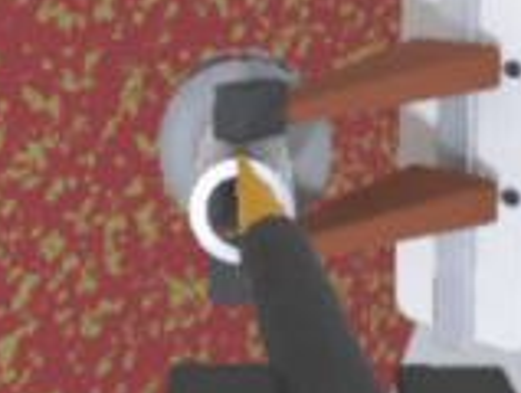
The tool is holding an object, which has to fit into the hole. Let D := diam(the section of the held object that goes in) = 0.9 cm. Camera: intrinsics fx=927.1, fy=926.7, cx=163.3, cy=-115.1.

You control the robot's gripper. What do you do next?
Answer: Tilt the object's tail end 7° left, pivoting on its tip. Move the object 9.9 mm away from the camera. Then push it straight in.
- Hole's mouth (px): [241, 211]
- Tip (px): [241, 160]
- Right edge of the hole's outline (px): [279, 214]
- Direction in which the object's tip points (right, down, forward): [-0.03, -0.01, 1.00]
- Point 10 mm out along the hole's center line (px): [241, 230]
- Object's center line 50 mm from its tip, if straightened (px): [236, 269]
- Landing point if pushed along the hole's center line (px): [241, 157]
